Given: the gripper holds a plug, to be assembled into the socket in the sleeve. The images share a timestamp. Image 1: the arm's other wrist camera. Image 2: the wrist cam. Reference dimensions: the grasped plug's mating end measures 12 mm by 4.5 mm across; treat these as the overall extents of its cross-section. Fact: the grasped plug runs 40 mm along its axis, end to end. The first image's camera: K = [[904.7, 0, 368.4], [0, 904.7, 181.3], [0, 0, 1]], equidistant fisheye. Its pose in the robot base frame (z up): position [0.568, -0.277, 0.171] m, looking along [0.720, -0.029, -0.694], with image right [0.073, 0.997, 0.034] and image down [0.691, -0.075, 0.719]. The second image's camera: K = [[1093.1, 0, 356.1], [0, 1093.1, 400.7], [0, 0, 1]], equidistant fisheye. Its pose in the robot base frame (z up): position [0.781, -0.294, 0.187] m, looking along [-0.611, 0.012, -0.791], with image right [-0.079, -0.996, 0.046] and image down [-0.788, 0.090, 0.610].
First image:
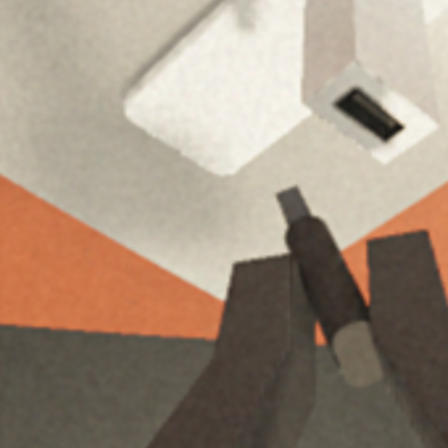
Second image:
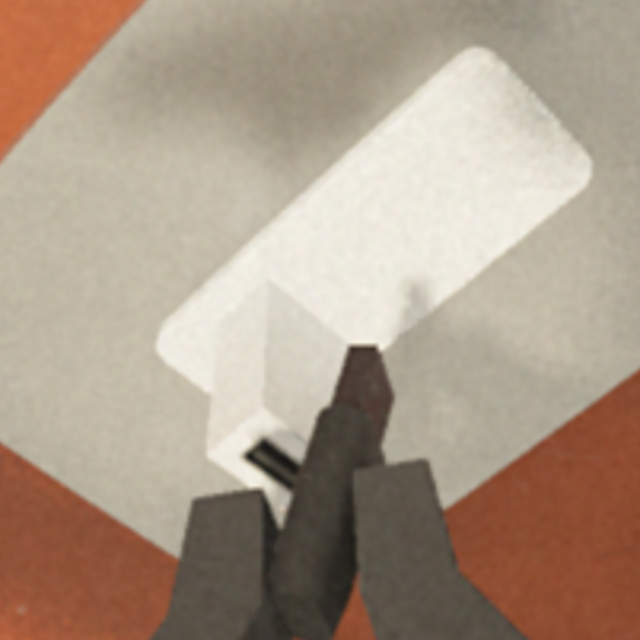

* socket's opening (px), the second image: (282, 468)

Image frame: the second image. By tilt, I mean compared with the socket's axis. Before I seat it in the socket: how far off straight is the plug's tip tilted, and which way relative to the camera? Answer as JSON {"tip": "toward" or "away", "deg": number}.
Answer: {"tip": "toward", "deg": 15.0}

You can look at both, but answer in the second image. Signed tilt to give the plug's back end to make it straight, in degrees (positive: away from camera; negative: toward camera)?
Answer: -15.0°
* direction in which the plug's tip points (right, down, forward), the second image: [0.23, -0.77, 0.59]
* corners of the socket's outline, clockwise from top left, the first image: (333, 104), (355, 87), (408, 127), (385, 143)
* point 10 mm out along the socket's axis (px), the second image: (282, 512)
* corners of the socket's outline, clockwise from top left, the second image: (240, 456), (264, 437), (323, 480), (300, 498)
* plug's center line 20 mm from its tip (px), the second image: (339, 484)
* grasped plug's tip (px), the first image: (295, 214)

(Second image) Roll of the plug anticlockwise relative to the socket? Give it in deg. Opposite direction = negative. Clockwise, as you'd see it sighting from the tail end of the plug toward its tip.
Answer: -32.1

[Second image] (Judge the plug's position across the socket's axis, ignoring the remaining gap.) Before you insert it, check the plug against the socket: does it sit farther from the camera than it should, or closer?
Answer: Closer
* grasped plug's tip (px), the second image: (372, 370)
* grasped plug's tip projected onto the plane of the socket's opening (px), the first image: (295, 201)
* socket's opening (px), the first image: (371, 115)

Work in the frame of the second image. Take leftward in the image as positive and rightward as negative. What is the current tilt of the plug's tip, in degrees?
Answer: -15.9°
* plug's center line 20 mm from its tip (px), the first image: (324, 277)
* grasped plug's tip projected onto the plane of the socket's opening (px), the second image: (371, 357)

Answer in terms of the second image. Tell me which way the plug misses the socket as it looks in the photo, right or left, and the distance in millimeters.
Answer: Right, 14.0 millimeters

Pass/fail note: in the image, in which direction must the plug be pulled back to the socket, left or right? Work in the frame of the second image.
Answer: Left
